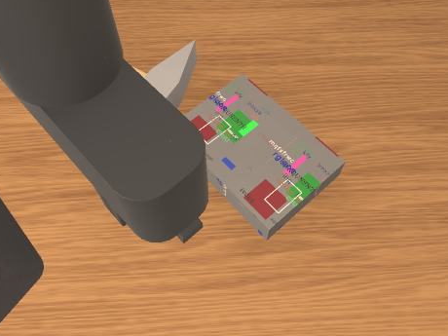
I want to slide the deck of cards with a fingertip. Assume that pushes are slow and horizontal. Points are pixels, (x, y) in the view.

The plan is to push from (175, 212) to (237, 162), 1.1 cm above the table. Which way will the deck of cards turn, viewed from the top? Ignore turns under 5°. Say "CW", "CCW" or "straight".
straight
